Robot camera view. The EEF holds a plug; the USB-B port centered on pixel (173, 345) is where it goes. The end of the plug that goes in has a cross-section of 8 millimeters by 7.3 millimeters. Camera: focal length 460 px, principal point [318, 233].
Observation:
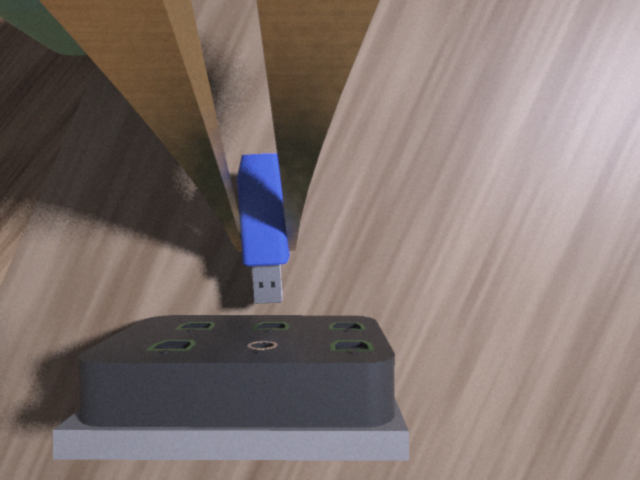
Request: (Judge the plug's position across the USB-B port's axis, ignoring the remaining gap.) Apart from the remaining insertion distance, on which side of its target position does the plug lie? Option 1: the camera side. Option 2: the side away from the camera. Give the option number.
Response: 2

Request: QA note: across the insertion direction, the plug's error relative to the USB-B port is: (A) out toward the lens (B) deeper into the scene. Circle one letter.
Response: B

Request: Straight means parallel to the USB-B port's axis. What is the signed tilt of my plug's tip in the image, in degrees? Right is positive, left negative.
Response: 4°

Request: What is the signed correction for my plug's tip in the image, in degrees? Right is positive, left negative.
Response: -4°

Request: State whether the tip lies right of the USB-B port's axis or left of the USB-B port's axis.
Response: right

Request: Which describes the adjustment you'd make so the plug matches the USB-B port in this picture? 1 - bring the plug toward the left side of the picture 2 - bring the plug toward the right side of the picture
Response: 1

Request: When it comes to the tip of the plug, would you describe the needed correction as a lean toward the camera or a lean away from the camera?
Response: Toward

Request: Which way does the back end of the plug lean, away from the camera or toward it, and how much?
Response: Toward the camera, 6 degrees.

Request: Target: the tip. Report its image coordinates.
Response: [269, 300]

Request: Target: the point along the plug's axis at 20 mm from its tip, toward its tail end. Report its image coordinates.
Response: [265, 234]

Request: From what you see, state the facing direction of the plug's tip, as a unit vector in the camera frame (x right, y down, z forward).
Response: [0.04, 0.99, 0.13]

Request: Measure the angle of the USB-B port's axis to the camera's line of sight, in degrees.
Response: 76°

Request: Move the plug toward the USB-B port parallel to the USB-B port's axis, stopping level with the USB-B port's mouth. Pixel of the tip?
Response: [269, 323]
